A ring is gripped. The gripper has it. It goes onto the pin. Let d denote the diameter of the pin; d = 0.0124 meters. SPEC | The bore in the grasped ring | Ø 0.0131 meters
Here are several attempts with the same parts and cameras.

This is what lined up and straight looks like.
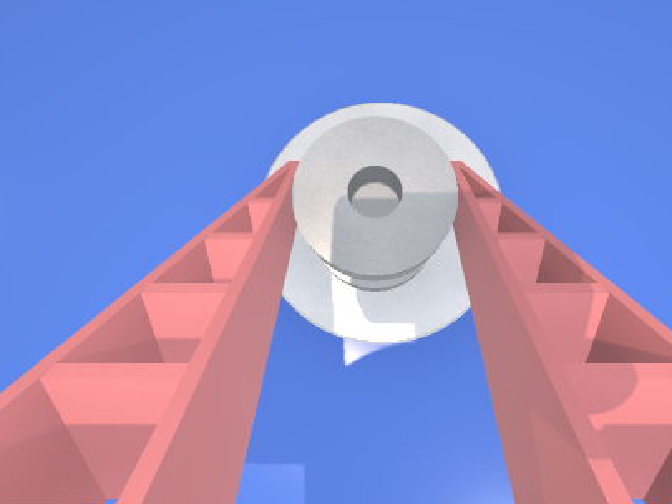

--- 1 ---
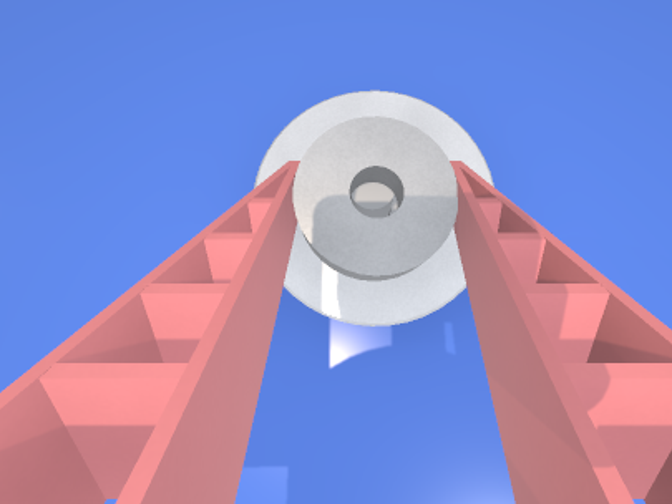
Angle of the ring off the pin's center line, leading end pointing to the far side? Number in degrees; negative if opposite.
0
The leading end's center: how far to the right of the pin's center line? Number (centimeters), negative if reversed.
0.08
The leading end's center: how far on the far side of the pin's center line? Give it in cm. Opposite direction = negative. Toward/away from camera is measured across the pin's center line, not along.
-0.53
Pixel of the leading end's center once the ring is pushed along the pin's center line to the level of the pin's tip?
(373, 206)

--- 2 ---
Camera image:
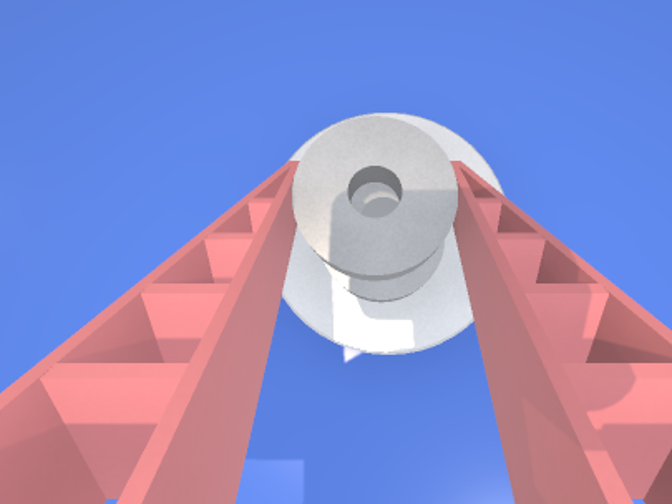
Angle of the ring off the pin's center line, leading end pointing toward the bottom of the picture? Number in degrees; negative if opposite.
0
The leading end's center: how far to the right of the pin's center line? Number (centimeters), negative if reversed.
-0.22
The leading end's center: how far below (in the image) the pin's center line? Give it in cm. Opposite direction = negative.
-0.33
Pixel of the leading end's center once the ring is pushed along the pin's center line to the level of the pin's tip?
(374, 207)

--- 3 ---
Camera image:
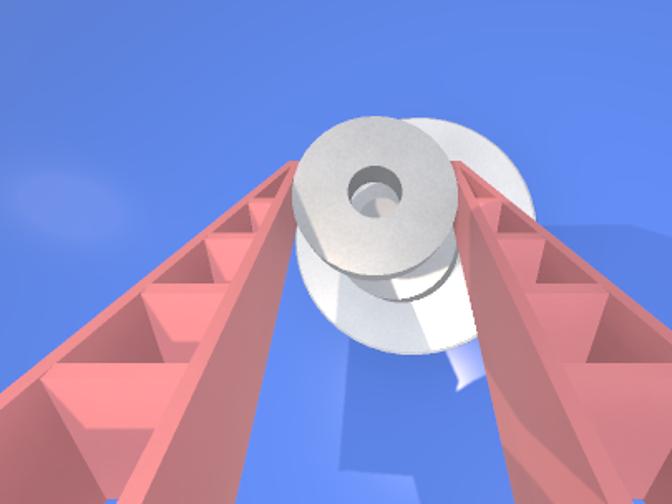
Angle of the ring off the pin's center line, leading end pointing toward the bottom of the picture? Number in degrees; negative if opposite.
-2
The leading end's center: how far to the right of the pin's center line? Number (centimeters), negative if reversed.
0.01
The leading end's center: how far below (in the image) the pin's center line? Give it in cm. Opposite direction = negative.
-0.19
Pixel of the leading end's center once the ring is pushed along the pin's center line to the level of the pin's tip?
(380, 212)

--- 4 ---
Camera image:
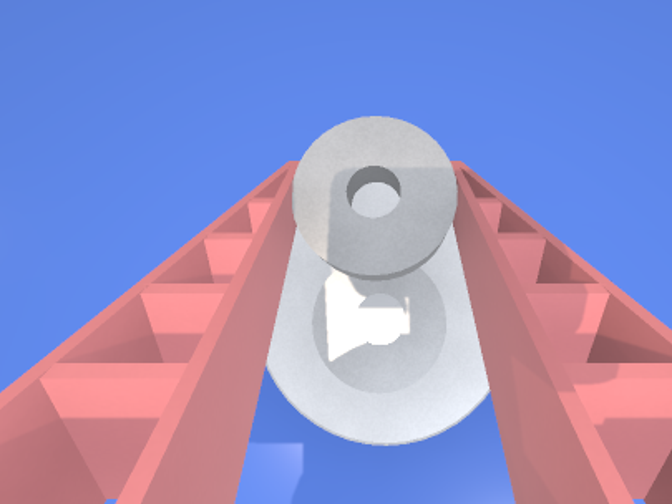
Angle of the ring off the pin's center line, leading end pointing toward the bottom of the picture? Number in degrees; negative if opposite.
0
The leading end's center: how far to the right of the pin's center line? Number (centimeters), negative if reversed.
-0.09
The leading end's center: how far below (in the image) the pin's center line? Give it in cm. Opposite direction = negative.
-2.90
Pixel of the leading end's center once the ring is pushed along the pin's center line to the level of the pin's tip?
(376, 206)

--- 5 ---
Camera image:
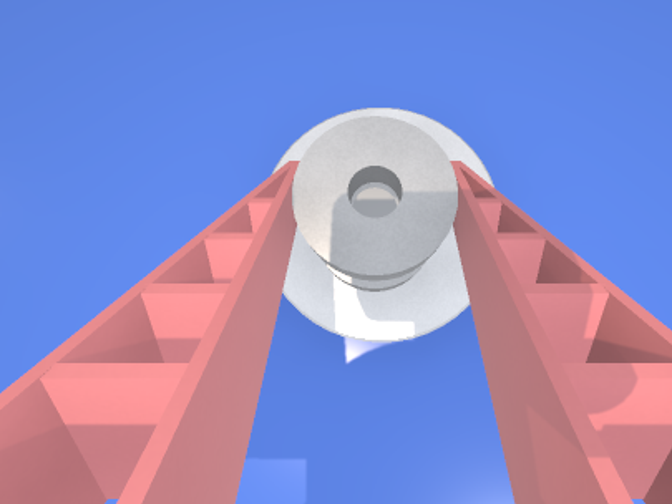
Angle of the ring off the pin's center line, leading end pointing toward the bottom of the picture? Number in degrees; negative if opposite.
0
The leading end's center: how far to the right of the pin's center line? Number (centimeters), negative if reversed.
0.00
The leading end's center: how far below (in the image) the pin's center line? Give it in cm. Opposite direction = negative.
0.03
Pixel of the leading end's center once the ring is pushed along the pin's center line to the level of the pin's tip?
(374, 209)

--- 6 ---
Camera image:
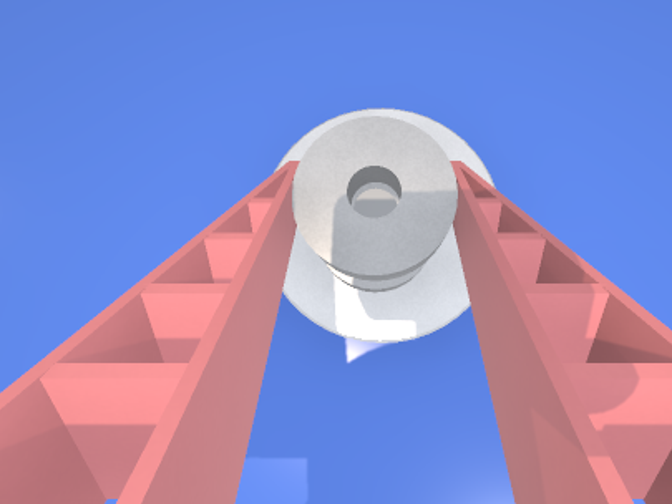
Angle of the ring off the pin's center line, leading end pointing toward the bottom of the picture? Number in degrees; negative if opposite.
0
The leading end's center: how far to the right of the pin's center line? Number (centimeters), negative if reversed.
0.00
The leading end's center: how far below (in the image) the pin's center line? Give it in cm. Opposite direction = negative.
0.01
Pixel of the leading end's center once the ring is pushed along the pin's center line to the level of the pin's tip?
(375, 210)

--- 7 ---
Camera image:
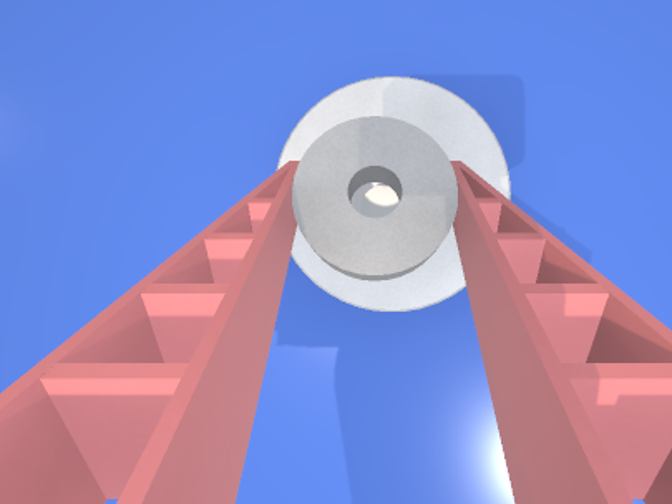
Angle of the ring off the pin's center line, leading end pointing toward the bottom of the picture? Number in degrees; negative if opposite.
13
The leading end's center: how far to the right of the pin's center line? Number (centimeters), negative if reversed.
-0.19
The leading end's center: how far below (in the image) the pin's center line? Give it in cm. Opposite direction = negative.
-0.02
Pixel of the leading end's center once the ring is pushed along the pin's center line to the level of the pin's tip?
(376, 206)
